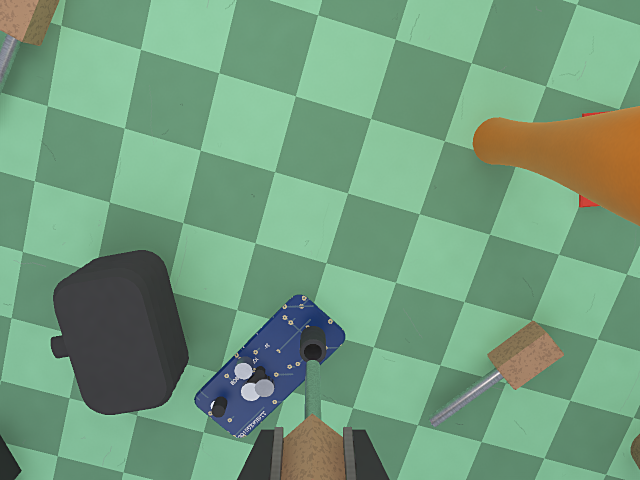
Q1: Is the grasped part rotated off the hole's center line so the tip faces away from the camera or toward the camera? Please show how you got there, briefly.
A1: If it were straight, the grasped part would be seen about 27° from end-on
It's seen about 34° from end-on
Its back end leans 34 - 27 = 7° away from the camera, so its tip points toward the camera
Final answer: toward

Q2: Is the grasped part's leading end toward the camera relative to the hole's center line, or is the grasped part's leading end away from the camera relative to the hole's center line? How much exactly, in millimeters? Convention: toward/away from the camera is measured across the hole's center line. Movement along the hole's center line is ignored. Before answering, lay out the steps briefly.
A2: Tip at (312, 365), hole at (313, 352)
Gap along the axis ≈ 18.2 mm
Pushed straight in, it lands at (312, 342)
Its miss has a component of 10.1 px toward the camera
Scale that way ≈ 2.51 px/mm
Offset = 10.1 / 2.51 = 4.0 mm
Final answer: toward, 4.0 mm
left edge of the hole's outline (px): (303, 352)
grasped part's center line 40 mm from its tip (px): (313, 453)
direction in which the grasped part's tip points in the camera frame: [0.00, -0.34, 0.94]
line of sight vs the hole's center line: 26°
